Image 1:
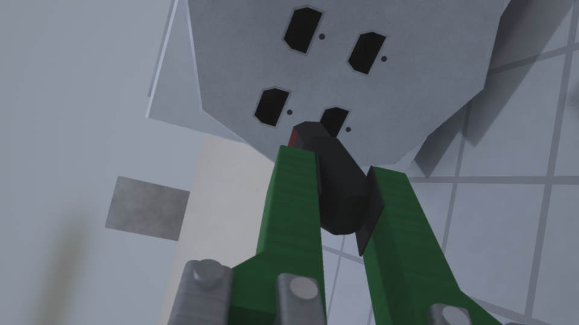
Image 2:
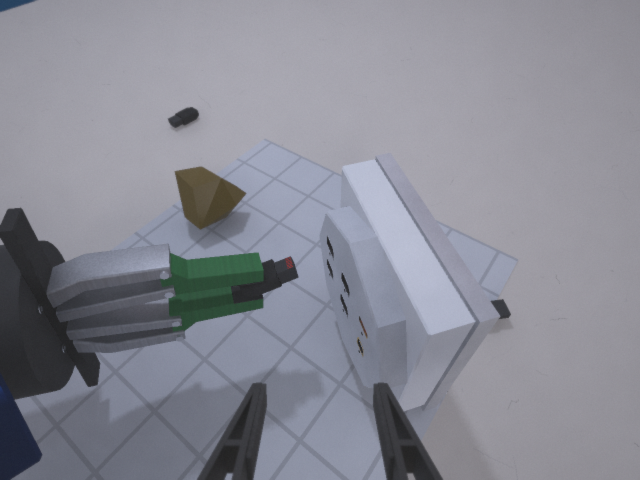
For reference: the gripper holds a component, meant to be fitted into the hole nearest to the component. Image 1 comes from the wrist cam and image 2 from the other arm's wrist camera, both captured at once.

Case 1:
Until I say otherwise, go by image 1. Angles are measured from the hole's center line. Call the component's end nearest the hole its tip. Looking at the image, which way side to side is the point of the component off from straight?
Left

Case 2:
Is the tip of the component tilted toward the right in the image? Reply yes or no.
no

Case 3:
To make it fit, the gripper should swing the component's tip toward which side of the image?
Right

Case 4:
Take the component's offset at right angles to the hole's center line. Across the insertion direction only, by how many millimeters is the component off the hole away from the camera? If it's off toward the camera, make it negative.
+2 mm

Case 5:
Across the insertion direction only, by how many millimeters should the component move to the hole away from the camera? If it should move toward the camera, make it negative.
-2 mm

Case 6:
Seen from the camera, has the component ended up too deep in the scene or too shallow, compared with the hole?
Too deep

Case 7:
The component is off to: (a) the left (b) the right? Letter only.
b

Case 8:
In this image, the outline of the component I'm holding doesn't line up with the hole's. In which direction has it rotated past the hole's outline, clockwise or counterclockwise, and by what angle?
Counterclockwise, 7°.

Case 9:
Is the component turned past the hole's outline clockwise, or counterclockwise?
counterclockwise

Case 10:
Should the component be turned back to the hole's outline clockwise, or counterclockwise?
clockwise

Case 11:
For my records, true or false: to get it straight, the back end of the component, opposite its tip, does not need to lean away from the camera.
True

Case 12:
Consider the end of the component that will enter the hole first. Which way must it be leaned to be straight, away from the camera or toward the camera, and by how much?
Away from the camera, 7°
